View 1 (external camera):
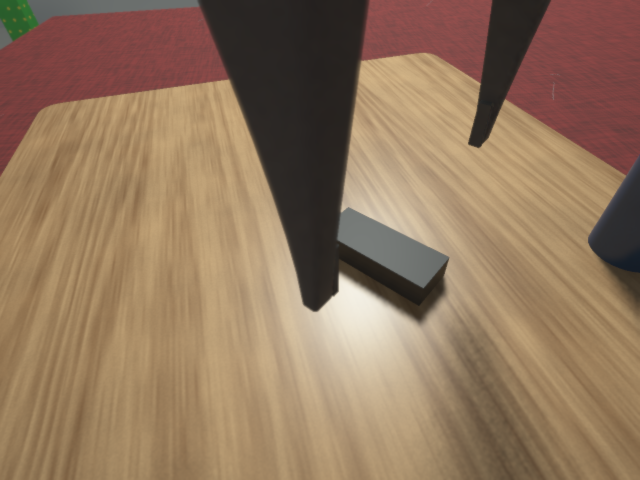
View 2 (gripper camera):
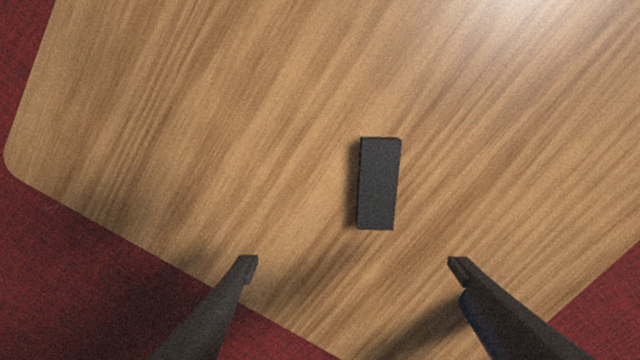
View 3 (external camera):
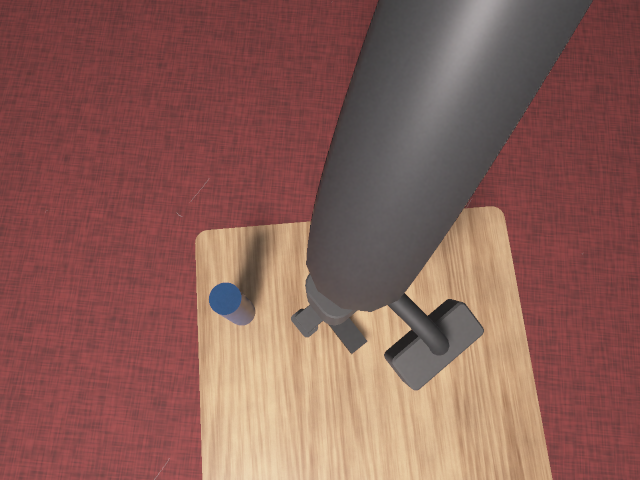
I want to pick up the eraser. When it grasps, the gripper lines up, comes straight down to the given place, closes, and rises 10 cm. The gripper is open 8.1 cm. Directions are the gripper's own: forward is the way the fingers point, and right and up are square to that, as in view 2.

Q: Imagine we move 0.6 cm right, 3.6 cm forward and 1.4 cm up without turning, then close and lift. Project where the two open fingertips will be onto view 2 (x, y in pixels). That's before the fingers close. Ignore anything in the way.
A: (282, 200) and (435, 200)

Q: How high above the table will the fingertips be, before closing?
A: 1.6 cm

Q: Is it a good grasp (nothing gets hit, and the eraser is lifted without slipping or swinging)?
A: No
